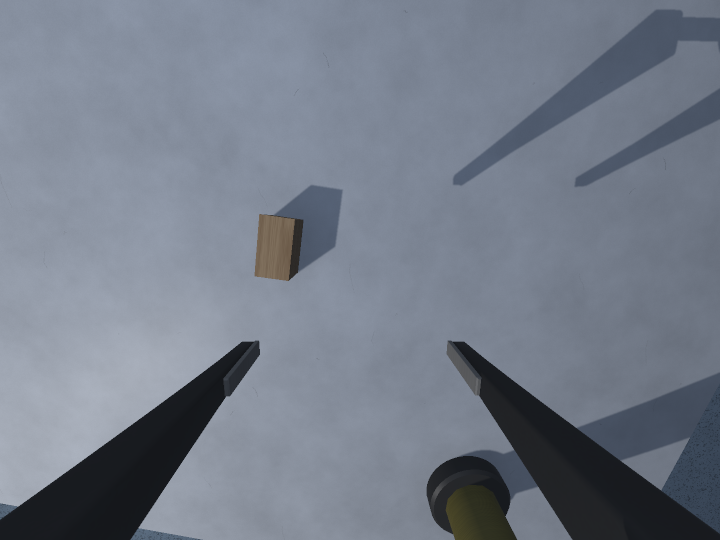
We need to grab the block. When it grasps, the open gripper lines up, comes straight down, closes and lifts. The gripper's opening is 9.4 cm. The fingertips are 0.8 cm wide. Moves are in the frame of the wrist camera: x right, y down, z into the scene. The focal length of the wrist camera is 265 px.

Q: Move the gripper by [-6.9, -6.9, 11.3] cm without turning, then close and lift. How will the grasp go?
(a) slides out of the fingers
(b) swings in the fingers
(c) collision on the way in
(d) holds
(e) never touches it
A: d

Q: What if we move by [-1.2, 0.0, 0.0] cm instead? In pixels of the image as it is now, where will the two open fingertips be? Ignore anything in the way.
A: [236, 347] and [423, 347]

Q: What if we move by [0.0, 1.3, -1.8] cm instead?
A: [243, 389] and [460, 388]
